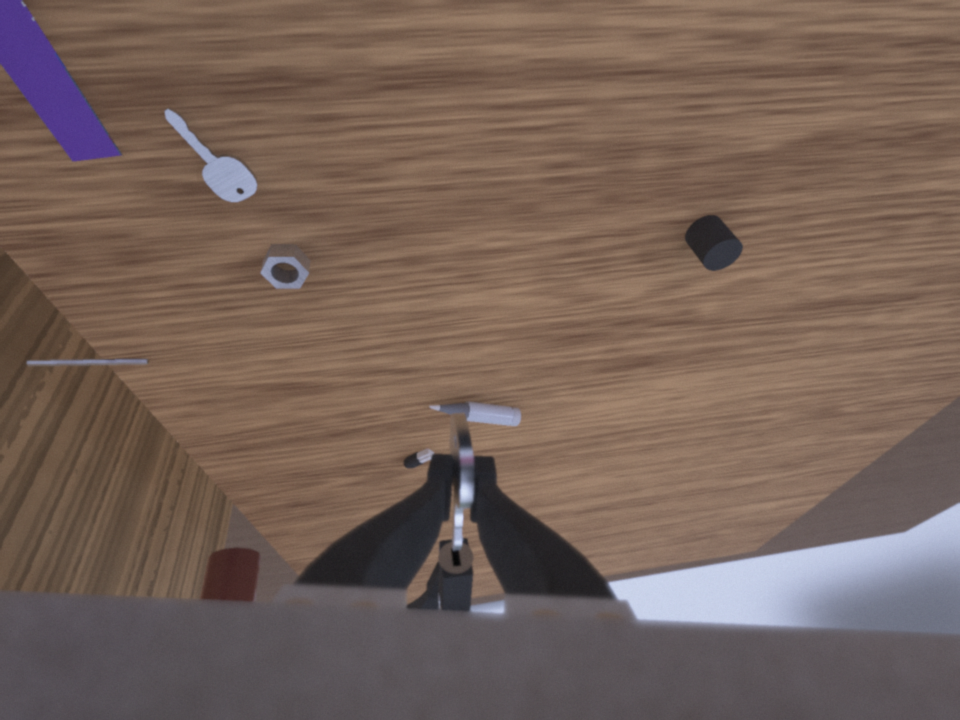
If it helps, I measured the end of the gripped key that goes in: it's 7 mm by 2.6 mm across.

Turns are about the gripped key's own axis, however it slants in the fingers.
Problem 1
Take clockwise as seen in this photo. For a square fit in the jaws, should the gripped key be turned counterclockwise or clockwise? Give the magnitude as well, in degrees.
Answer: 10° clockwise
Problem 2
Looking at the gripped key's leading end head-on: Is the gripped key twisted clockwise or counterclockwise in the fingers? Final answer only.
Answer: Clockwise
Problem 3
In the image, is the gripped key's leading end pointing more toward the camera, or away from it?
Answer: Away
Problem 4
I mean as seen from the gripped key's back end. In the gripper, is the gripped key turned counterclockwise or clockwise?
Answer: Counterclockwise
